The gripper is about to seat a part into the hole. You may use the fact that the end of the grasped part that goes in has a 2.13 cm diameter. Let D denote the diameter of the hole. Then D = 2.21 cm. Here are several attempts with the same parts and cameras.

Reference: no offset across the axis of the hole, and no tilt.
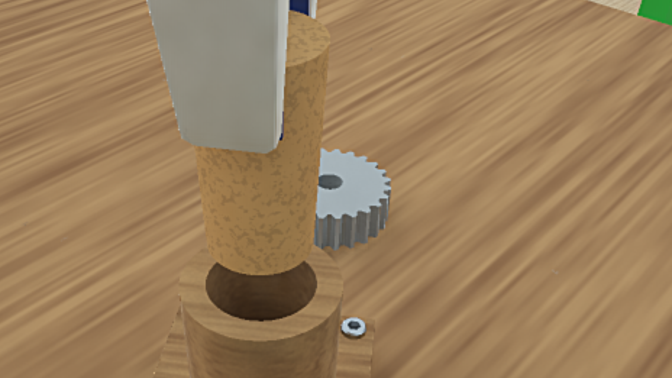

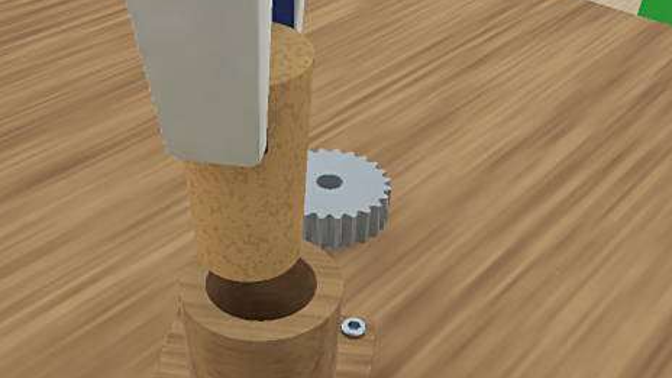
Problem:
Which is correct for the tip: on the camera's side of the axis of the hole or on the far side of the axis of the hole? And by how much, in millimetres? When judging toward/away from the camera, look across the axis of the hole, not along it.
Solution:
Far side, 2 mm

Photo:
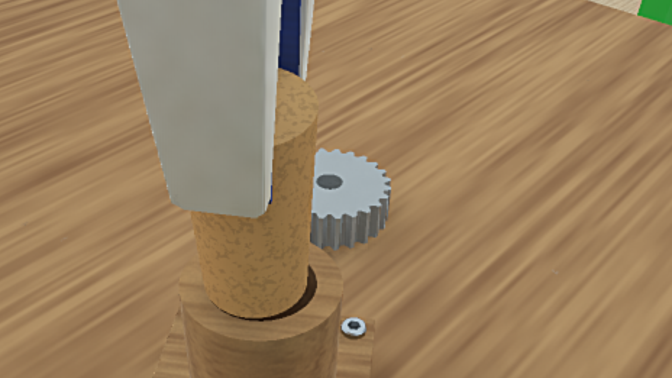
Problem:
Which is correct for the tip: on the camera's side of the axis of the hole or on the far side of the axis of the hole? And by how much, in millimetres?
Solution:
Camera's side, 2 mm

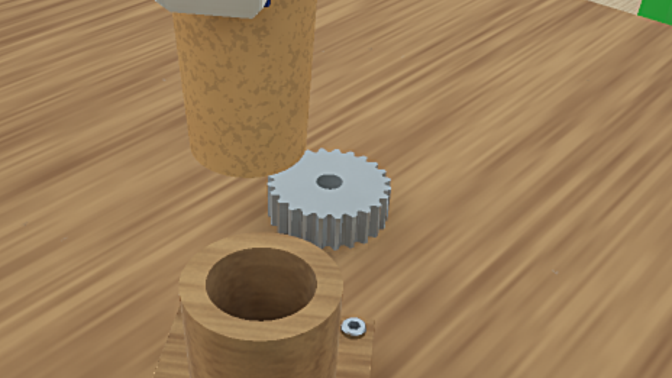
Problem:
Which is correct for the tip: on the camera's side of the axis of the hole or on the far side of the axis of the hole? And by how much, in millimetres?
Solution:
Far side, 3 mm
